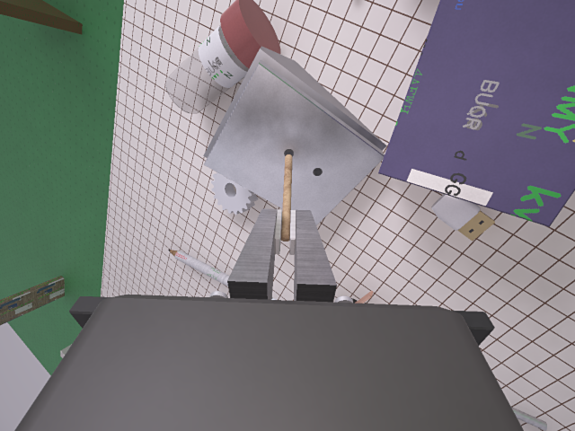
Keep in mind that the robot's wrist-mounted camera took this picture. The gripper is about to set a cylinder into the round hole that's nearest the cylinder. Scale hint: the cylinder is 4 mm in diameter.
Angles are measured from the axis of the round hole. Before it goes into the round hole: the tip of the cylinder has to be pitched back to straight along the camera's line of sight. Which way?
Away from the lens
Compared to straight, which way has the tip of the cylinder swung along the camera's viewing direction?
Toward the camera
